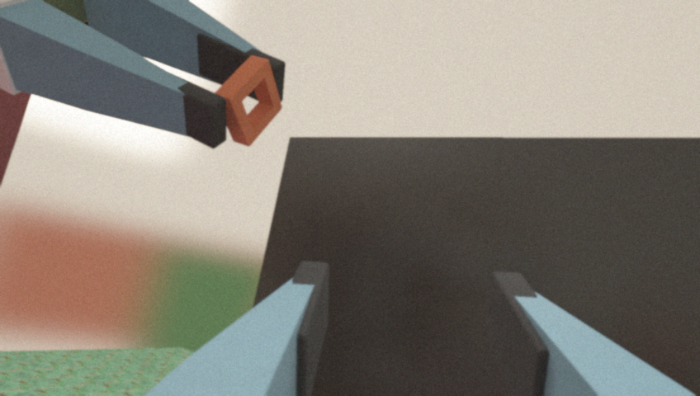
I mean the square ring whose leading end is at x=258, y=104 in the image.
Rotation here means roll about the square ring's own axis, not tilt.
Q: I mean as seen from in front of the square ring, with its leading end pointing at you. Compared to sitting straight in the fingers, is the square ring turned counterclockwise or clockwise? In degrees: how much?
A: Counterclockwise, 15 degrees
